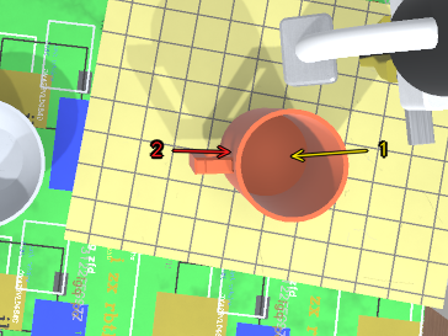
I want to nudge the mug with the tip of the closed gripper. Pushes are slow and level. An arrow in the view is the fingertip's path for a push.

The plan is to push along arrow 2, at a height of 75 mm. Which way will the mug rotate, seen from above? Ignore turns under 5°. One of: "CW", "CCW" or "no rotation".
no rotation
